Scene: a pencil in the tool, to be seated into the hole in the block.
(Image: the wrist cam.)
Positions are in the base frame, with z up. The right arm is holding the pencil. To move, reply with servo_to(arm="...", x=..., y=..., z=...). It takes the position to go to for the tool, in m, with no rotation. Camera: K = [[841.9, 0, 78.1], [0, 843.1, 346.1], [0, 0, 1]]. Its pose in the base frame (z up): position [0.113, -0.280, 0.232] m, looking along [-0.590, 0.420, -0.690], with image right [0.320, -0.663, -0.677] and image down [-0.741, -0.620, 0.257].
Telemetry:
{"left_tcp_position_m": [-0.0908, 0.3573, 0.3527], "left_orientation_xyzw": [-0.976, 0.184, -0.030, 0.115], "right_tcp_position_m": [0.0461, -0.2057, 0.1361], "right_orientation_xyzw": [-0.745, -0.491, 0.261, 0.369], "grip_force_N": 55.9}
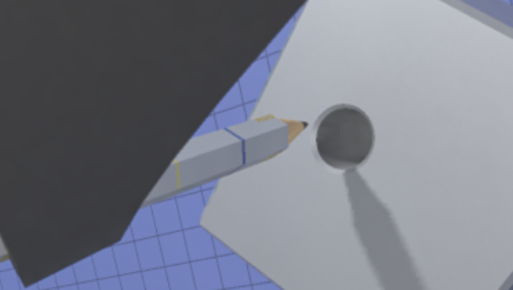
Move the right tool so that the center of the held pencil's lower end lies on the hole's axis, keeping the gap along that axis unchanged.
servo_to(arm="right", x=0.0445, y=-0.2116, z=0.1361)

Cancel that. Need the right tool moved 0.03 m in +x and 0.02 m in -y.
servo_to(arm="right", x=0.0761, y=-0.2257, z=0.1361)
